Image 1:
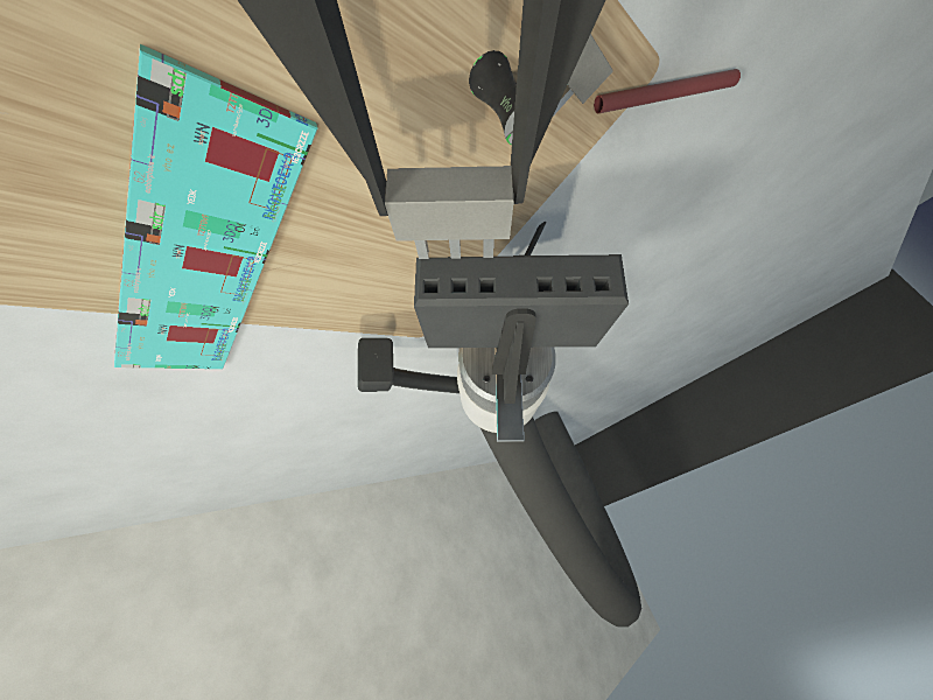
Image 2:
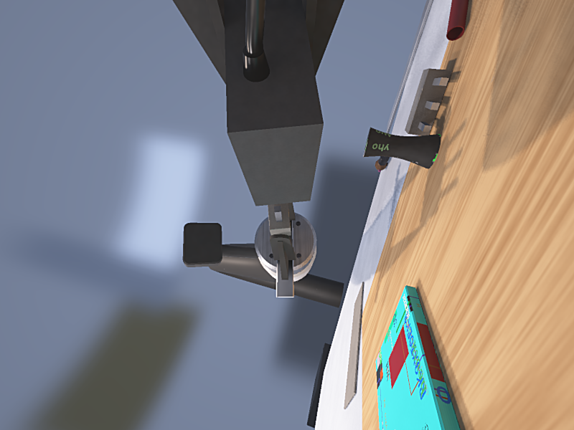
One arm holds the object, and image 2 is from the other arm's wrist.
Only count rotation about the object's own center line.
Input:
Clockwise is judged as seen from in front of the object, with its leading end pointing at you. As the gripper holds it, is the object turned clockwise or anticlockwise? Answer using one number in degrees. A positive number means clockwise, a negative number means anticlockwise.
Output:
-5
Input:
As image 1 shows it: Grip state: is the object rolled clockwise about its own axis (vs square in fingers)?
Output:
yes
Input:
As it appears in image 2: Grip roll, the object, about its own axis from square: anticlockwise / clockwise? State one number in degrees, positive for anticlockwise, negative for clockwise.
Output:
+5
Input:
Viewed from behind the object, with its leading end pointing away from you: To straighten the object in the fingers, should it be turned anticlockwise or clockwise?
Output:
anticlockwise
